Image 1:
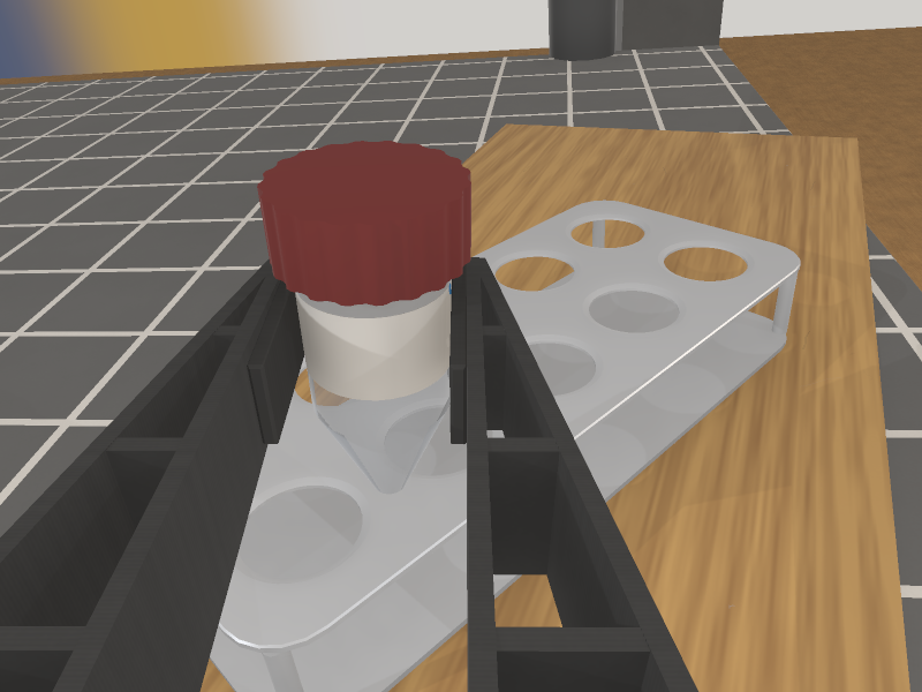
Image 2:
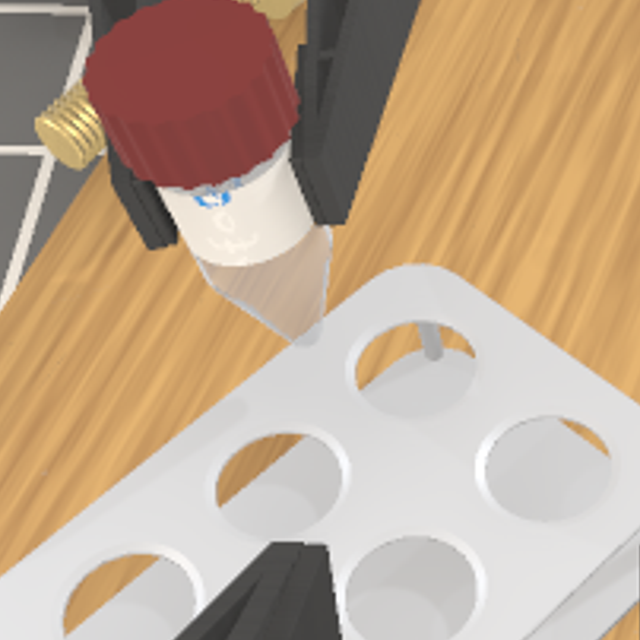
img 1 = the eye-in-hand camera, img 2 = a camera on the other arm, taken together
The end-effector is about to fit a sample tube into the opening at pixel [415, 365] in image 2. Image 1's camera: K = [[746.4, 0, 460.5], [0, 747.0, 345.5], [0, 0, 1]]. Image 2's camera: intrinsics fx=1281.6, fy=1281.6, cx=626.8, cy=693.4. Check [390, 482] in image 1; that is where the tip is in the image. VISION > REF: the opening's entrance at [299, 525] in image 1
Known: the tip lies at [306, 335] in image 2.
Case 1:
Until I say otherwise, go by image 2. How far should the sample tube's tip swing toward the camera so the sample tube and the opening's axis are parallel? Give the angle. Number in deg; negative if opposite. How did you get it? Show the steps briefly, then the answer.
If it were straight, the sample tube would be seen about 43° from end-on
It's seen about 47° from end-on
Its tail end leans 47 - 43 = 4° away from the camera, so its tip points toward the camera
=> -4
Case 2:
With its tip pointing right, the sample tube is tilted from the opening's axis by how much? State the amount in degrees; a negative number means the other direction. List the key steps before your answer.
Tip at [306, 335]
50 mm back along its center line: [216, 139]
If it were straight, that would be at [236, 146]
The difference has a component of 17.4 px left
At about 5.67 px/mm, that's 17.4 / 5.67 = 3.1 mm
Its tail end leans asin(3.1 / 50) = 4° that way, so its tip points right
=> 4
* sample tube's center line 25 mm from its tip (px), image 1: [382, 387]
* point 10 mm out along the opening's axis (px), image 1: [290, 492]
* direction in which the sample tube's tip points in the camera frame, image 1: [0.00, 0.82, 0.58]
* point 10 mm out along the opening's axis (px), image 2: [407, 335]
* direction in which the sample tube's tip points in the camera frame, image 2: [0.10, 0.46, 0.88]
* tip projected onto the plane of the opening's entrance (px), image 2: [319, 371]
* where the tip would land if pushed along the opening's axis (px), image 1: [396, 522]
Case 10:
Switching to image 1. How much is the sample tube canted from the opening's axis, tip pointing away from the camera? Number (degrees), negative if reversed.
4
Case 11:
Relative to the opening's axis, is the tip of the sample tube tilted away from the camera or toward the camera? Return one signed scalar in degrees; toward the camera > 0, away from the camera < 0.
-4
